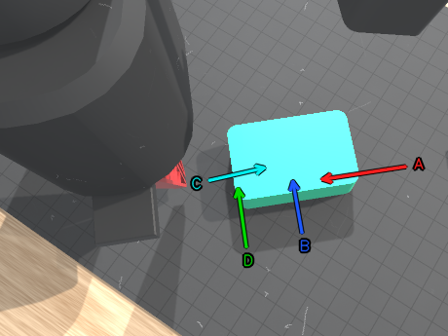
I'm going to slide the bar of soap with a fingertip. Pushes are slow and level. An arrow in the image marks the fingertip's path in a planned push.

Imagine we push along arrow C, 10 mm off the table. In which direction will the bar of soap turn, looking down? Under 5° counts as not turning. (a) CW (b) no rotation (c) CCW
b
